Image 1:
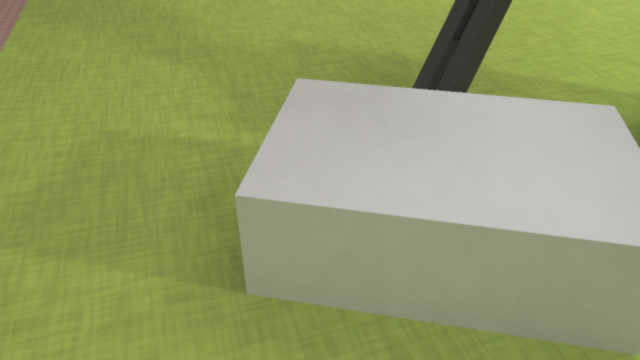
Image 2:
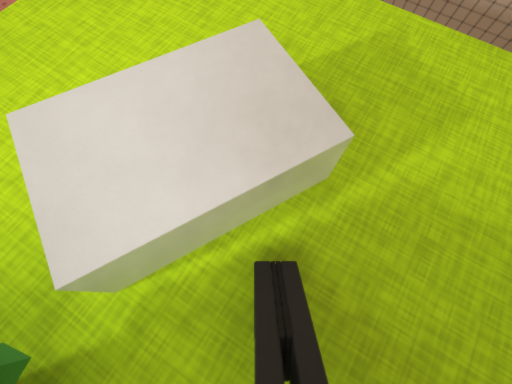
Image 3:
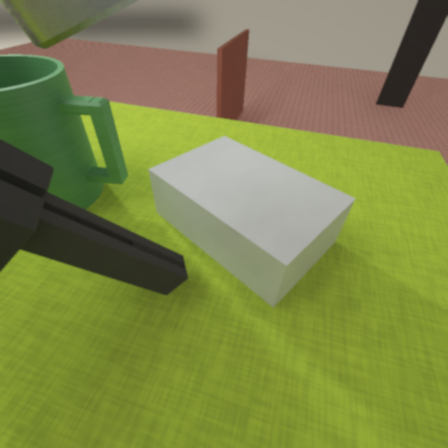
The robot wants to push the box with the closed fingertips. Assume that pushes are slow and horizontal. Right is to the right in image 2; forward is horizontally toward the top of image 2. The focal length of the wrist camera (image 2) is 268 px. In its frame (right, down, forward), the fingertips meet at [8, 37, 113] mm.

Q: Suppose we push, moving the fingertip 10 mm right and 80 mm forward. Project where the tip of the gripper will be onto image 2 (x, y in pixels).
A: [289, 122]

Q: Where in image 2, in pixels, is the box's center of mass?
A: [190, 150]

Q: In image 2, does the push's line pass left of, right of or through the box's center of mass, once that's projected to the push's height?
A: Right of it

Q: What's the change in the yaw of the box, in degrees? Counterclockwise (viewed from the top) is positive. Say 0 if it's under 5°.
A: 31

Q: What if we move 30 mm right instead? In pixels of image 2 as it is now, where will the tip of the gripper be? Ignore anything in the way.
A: [345, 279]
